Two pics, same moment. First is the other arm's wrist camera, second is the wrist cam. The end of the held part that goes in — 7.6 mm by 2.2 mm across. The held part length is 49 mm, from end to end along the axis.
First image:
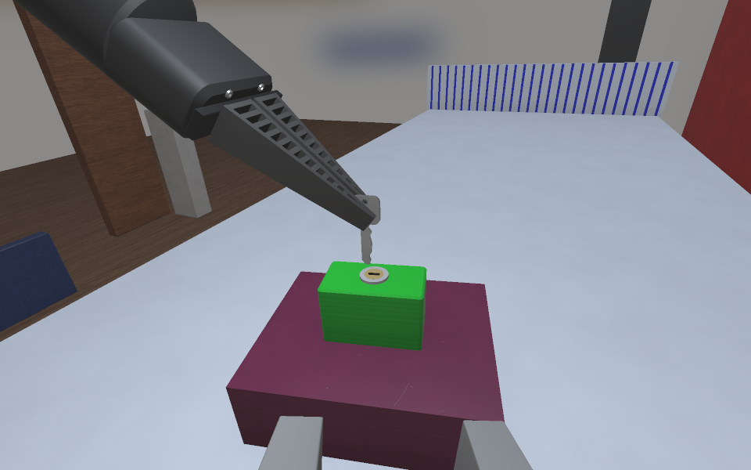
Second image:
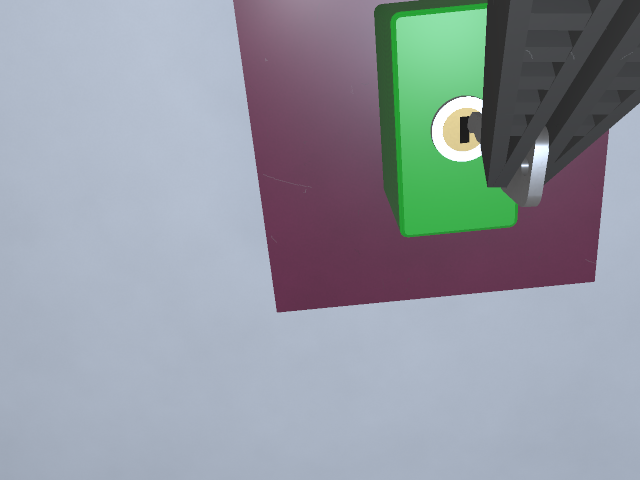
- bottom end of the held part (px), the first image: (367, 263)
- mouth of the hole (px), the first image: (374, 274)
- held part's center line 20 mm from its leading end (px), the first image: (366, 237)
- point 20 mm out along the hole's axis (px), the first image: (372, 248)
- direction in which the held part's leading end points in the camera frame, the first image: [0.03, 0.90, 0.43]
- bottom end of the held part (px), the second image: (471, 123)
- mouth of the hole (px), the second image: (464, 129)
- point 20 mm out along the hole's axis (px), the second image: (482, 147)
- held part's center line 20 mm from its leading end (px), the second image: (494, 139)
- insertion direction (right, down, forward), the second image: [-0.03, -0.40, 0.92]
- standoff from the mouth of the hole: 8.1 mm
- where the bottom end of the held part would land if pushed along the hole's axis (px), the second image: (464, 117)
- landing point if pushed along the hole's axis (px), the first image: (368, 273)

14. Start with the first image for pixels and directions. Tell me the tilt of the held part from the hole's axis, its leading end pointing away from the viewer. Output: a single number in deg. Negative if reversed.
-3

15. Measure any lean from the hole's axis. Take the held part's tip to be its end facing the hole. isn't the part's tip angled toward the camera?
yes

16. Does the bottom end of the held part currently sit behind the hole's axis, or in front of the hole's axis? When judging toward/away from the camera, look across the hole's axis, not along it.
behind

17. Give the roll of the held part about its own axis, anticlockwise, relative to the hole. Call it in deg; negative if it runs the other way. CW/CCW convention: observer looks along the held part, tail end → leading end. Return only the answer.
-6

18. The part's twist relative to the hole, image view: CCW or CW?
CW

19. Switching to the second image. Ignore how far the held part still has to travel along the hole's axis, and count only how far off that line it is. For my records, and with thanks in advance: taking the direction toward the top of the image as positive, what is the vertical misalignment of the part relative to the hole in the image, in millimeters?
+3.9 mm

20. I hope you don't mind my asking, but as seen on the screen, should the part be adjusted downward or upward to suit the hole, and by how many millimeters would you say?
Downward, 3.9 mm
